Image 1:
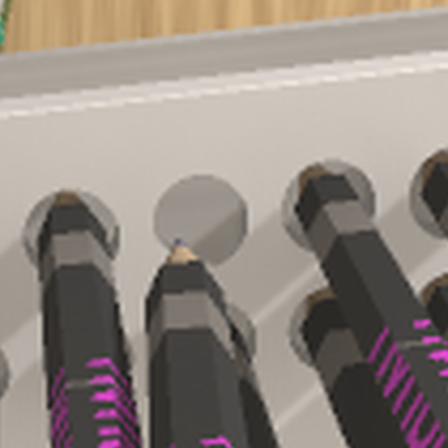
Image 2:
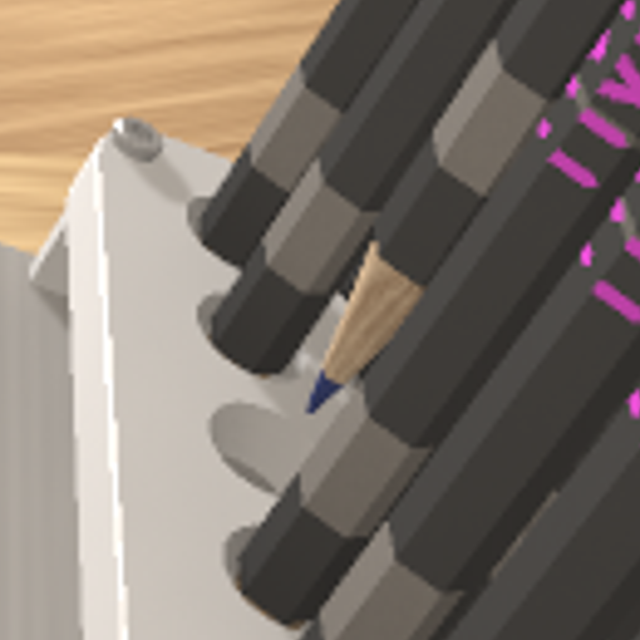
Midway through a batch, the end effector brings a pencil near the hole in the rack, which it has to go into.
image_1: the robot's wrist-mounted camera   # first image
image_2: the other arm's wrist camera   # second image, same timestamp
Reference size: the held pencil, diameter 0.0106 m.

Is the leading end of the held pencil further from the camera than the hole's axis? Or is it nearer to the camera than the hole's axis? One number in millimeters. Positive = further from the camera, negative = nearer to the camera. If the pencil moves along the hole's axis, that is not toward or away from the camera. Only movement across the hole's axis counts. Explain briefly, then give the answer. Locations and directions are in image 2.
Image 2: leading end at [310, 410], hole at [268, 450]
Image 1: leading end at [179, 243], hole at [200, 222]
Let g be the gap along the axis, d the offset away from image 2's camera, and s the offset to the right in image 2
s ≈ 1.3 mm
In image 2 it looks 6.0 mm out along the axis: 0.84 g + 0.55 d = 6.0
In image 1 it looks -4.0 mm across the axis (right is positive): 0.77 d - 0.64 s = -4.0
Solving: g = 9.8 mm, d = -4.1 mm
Answer: -4.1
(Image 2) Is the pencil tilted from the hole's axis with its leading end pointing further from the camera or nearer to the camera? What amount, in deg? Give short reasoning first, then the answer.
If it were straight, the pencil would be seen about 58° from end-on
It's seen about 54° from end-on
Its back end leans 58 - 54 = 4° nearer to the camera, so its leading end points further from the camera
Answer: 4 degrees further
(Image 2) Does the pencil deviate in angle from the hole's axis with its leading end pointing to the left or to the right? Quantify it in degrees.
1 degree right
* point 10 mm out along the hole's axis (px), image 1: [208, 245]
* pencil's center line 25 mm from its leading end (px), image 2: [421, 243]
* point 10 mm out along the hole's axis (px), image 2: [312, 385]
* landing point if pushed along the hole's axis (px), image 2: [266, 474]
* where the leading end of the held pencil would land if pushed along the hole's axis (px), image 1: [172, 221]
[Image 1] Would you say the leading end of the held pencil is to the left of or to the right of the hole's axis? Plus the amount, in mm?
4.0 mm left
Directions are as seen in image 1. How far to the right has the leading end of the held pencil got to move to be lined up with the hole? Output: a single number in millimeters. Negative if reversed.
4.0
